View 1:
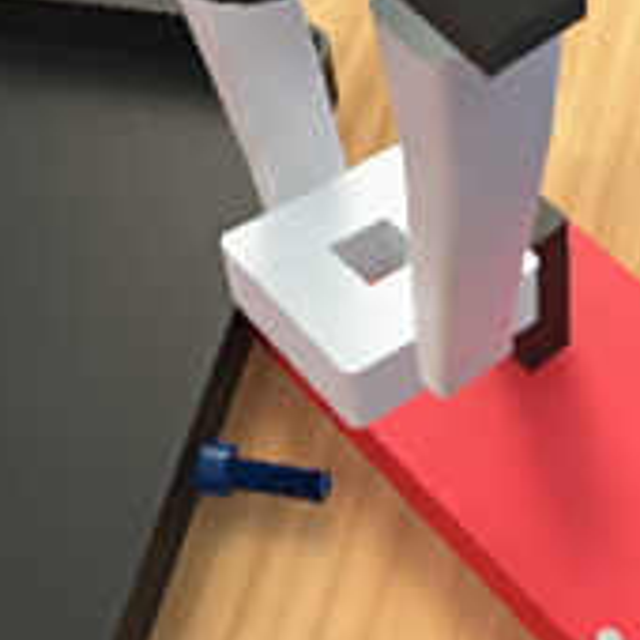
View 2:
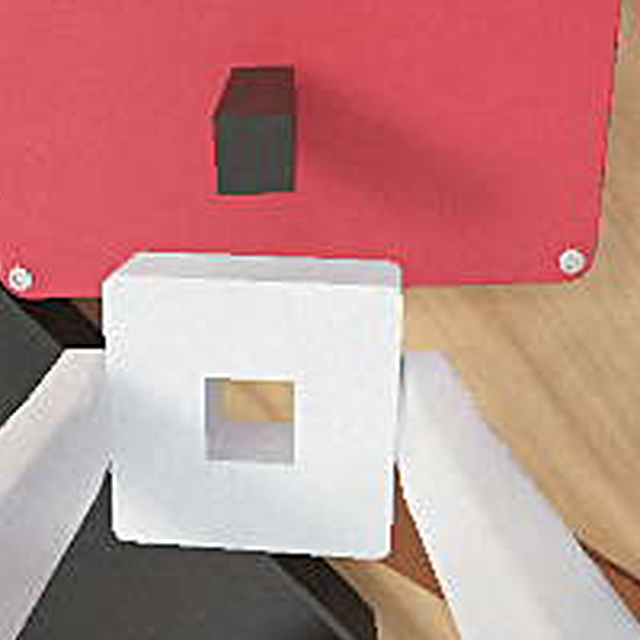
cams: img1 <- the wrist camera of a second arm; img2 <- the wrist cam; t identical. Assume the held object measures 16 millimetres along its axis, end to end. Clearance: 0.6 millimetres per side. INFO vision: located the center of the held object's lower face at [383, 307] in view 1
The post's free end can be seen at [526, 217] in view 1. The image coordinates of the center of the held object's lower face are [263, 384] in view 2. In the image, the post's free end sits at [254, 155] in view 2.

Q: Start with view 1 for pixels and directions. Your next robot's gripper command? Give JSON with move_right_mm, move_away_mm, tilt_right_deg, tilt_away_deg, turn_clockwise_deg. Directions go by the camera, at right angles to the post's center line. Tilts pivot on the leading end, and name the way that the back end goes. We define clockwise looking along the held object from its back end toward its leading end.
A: {"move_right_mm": 31.0, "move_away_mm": 21.7, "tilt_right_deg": -3, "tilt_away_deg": -8, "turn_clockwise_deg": -3}
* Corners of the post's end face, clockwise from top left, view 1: [484, 216], [528, 184], [569, 218], [524, 252]
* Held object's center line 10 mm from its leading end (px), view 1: [379, 272]
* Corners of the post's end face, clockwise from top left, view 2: [211, 117], [292, 114], [295, 193], [217, 195]
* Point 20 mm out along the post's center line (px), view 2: [247, 191]
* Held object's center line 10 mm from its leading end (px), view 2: [255, 406]
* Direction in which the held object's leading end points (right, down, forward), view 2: [0.12, -0.29, 0.95]
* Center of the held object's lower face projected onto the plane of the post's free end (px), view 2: [264, 371]
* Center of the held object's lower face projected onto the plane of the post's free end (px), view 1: [385, 320]
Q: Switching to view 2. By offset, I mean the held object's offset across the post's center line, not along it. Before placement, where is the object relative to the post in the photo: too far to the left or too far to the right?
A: It's too far to the right.
